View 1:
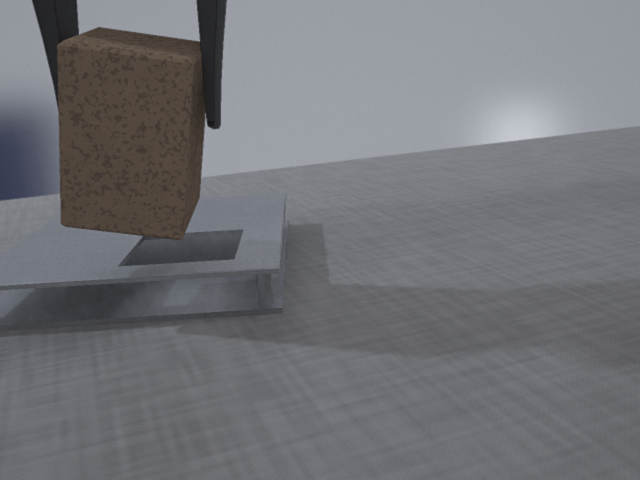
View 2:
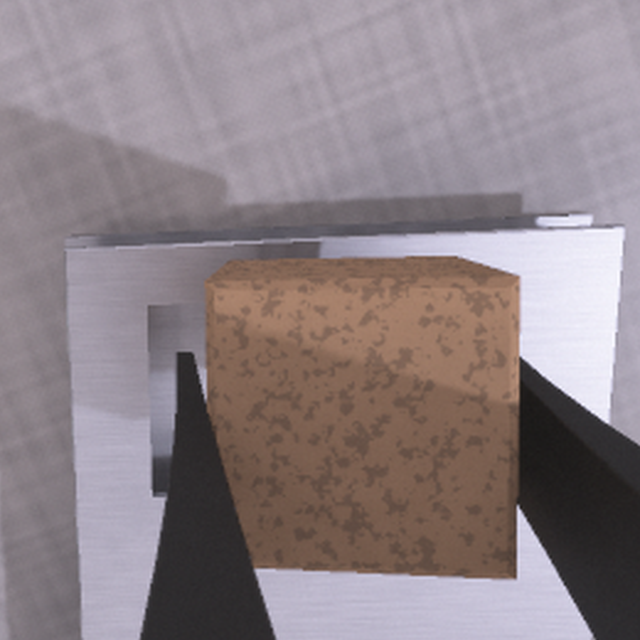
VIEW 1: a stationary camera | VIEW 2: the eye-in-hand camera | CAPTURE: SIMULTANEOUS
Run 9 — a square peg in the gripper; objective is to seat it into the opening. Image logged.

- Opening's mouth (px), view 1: (185, 246)
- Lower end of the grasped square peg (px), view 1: (135, 213)
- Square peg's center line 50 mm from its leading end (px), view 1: (140, 57)
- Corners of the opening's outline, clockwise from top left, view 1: (143, 235), (243, 229), (234, 259), (117, 266)
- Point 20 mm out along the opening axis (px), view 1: (179, 190)
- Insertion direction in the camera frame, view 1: [0.05, 0.96, 0.28]
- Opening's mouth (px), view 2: (250, 399)
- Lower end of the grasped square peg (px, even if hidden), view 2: (339, 364)
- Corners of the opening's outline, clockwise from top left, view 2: (147, 305), (354, 297), (350, 490), (152, 497)
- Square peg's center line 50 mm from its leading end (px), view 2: (356, 422)
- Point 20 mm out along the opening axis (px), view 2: (269, 436)
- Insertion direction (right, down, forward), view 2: [0.03, -0.24, 0.97]
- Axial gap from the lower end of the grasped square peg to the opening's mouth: 15 mm
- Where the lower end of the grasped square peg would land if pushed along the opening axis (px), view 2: (320, 341)
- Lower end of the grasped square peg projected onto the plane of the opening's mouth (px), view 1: (142, 257)

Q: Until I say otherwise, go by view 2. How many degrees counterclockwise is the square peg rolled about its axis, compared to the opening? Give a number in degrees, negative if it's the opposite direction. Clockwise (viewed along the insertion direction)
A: 0

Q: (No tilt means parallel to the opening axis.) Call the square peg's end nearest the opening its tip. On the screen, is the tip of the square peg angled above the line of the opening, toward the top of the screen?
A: No

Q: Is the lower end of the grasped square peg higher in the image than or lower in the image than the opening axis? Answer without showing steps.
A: Higher
